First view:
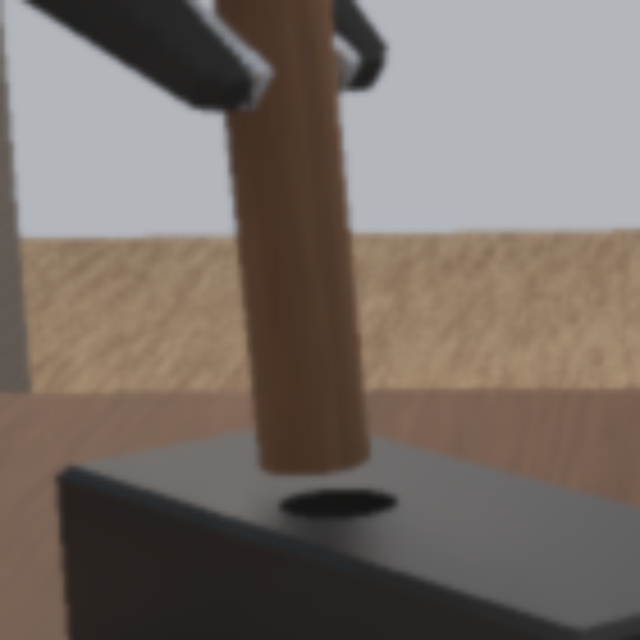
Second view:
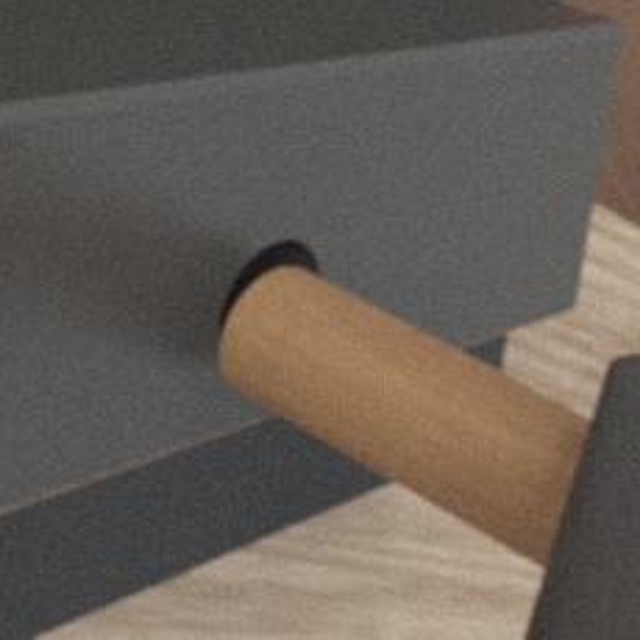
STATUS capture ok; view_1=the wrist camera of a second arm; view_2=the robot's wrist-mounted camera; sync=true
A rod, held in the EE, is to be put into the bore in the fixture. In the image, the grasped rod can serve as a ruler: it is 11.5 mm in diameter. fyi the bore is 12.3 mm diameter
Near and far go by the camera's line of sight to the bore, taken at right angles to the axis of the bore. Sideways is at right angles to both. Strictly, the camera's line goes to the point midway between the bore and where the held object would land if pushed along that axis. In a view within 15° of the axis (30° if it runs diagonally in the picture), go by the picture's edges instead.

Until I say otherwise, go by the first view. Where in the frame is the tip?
[315, 461]
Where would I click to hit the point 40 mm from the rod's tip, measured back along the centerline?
[277, 62]
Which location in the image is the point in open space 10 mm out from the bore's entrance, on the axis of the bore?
[334, 406]
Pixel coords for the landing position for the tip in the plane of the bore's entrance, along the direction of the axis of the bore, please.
[316, 497]
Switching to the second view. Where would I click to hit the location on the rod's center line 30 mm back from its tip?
[537, 476]
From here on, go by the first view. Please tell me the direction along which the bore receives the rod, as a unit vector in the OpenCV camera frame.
[0.03, 0.94, 0.34]
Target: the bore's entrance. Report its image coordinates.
[338, 503]
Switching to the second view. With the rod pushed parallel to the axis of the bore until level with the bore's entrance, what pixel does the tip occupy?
[240, 314]
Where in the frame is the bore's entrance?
[271, 305]
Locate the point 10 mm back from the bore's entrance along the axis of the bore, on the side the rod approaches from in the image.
[353, 343]
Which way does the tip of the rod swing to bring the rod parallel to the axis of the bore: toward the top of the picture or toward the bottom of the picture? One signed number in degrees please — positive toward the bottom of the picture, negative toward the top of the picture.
+3
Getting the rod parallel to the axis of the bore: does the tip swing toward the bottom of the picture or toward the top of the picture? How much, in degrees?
Down, 3°
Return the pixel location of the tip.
[270, 329]
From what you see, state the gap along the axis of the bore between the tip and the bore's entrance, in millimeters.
3.7 mm
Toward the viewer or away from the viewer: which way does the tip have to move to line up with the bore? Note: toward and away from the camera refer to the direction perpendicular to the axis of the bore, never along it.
Away
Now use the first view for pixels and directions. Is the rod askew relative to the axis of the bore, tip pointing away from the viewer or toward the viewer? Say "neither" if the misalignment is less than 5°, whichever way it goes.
neither
